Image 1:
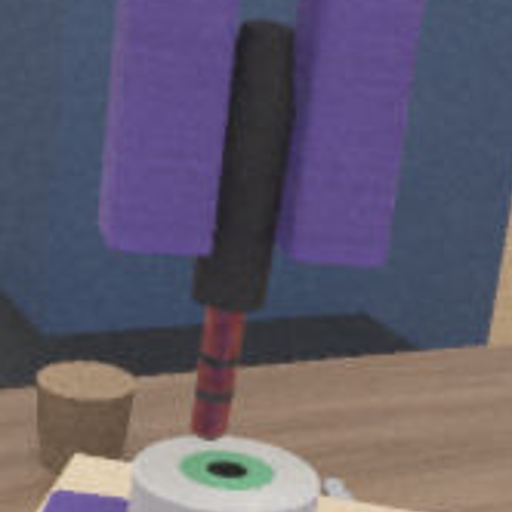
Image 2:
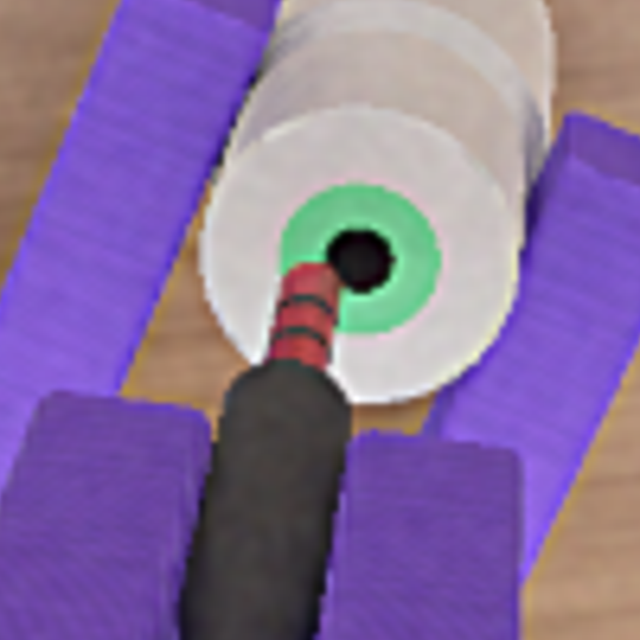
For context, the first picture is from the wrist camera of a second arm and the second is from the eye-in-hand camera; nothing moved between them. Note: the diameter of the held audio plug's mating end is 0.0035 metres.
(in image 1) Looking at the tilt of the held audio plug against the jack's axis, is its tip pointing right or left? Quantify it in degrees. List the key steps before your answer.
Tip at [207, 434]
30 mm back along its center line: [253, 126]
If it were straight, that would be at [243, 116]
The difference has a component of 11.1 px right
At about 11.59 px/mm, that's 11.1 / 11.59 = 1.0 mm
Its rear end leans asin(1.0 / 30) = 2° that way, so its tip points left
Final answer: left, 2°
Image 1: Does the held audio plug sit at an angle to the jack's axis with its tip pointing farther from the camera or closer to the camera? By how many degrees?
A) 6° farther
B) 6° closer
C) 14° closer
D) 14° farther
A
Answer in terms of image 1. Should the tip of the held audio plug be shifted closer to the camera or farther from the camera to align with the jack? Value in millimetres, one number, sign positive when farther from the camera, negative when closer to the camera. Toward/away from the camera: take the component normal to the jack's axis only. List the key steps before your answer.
Image 1: tip at [207, 434], jack at [227, 470]
Image 2: tip at [311, 285], jack at [359, 260]
Let g be the gap along the axis, d the offset away from image 1's camera, and s the offset to the right in image 1
s ≈ -2.2 mm
In image 1 it looks 3.1 mm out along the axis: 0.92 g + 0.39 d = 3.1
In image 2 it looks 1.9 mm out along the axis: 0.37 g - 0.92 d + 0.15 s = 1.9
Solving: g = 3.8 mm, d = -0.9 mm
Final answer: +0.9
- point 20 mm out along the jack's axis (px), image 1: [250, 267]
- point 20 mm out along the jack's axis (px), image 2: [331, 406]
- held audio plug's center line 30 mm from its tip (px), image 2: [253, 594]
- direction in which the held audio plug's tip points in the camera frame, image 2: [0.06, -0.41, 0.91]
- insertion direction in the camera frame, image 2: [0.05, -0.31, 0.95]
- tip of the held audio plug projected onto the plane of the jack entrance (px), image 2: [317, 260]
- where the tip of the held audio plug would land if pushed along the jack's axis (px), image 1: [203, 471]
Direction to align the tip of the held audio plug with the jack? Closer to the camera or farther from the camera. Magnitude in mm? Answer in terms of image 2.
closer, 0.6 mm
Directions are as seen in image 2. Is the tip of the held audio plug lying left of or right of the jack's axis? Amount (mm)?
left, 2.3 mm
